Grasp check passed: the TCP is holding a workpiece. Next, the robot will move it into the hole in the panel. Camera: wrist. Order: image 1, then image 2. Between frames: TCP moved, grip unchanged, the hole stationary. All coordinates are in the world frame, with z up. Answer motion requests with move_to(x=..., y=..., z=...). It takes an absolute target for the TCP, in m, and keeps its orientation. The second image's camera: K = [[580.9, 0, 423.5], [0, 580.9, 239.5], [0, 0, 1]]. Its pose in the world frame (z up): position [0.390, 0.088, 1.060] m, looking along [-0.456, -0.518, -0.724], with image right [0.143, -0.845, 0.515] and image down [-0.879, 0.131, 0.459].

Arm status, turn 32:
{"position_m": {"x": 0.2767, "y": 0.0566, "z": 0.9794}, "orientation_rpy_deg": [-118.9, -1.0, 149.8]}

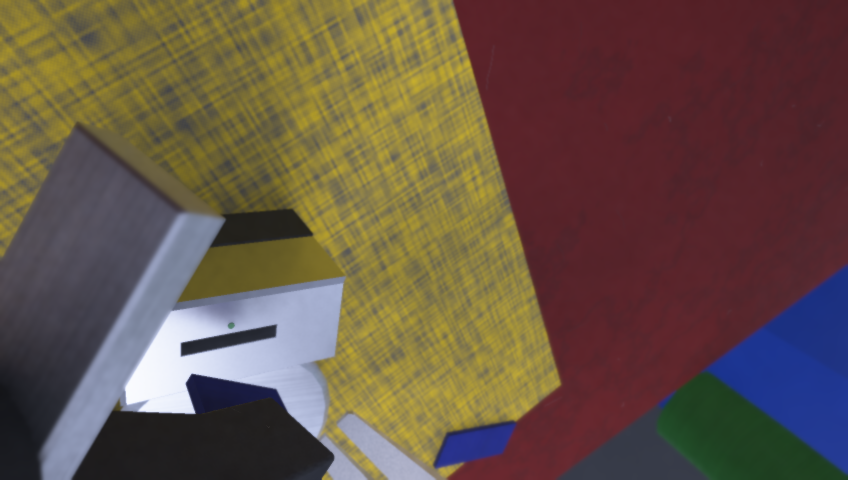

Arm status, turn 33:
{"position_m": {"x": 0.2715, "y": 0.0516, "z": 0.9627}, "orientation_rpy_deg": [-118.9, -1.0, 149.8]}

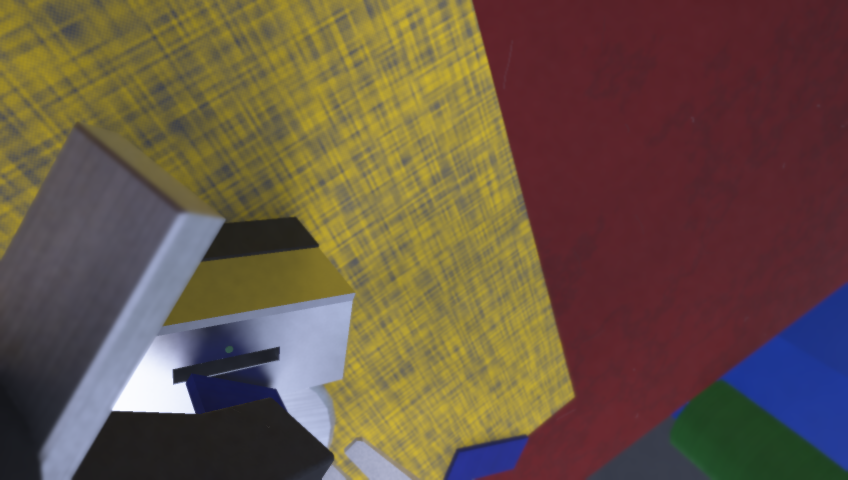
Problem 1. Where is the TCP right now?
{"x": 0.2715, "y": 0.0516, "z": 0.9627}

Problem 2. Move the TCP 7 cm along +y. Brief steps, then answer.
Now at {"x": 0.2715, "y": 0.0516, "z": 0.9627}
Move by {"x": 0.0000, "y": 0.0700, "z": 0.0000}
x: 0.2715 + 0.0000 = 0.2715
y: 0.0516 + 0.0700 = 0.1216
z: 0.9627 + 0.0000 = 0.9627
So: move_to(x=0.2715, y=0.1216, z=0.9627)

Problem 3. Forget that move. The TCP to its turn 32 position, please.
move_to(x=0.2767, y=0.0566, z=0.9794)
